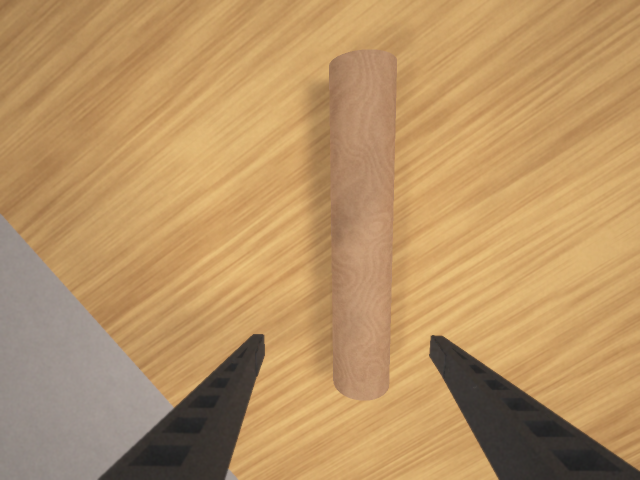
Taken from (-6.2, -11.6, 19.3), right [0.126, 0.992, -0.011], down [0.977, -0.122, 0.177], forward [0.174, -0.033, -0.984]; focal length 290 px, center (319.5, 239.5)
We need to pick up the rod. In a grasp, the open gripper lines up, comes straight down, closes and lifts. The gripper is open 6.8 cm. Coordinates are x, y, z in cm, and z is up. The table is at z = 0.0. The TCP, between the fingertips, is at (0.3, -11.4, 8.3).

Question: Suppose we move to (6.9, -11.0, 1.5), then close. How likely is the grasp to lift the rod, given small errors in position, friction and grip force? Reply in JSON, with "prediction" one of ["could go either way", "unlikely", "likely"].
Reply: {"prediction": "could go either way"}

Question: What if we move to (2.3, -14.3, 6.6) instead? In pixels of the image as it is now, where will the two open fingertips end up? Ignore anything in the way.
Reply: (219, 371) and (360, 372)

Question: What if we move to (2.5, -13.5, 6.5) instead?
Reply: (237, 370) and (376, 371)

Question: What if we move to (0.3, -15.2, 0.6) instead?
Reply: (232, 290) and (332, 291)

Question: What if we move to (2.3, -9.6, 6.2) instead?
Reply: (315, 355) and (454, 356)

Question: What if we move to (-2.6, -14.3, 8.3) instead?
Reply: (183, 286) and (353, 287)

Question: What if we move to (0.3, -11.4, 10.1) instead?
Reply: (254, 372) and (448, 374)

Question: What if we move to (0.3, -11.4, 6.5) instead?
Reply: (272, 325) and (416, 326)

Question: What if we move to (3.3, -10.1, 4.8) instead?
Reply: (309, 358) and (434, 359)
